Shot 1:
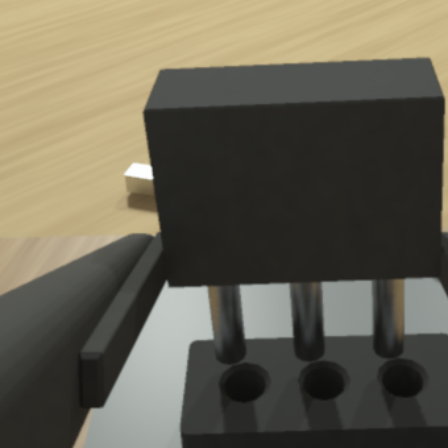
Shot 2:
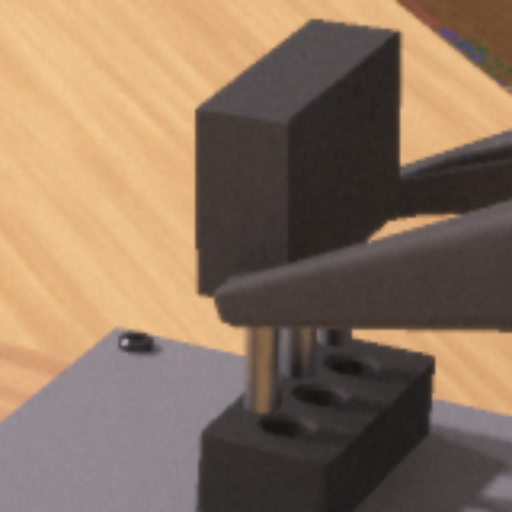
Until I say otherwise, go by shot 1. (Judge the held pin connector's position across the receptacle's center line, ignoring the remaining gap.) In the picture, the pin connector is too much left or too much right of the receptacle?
Too much left
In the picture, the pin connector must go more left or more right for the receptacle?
More right
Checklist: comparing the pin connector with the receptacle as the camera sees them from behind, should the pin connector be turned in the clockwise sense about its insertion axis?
No
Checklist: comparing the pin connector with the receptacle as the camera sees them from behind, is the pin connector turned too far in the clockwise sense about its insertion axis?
Yes
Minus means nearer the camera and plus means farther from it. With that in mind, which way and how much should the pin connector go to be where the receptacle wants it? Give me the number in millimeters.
-2 mm
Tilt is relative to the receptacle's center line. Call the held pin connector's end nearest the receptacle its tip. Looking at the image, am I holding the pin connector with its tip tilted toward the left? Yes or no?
No
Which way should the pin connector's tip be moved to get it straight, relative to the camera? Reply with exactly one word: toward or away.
away
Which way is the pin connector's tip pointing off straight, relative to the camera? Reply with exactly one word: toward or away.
toward
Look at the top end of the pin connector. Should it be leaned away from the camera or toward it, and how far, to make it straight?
Toward the camera, 3 degrees
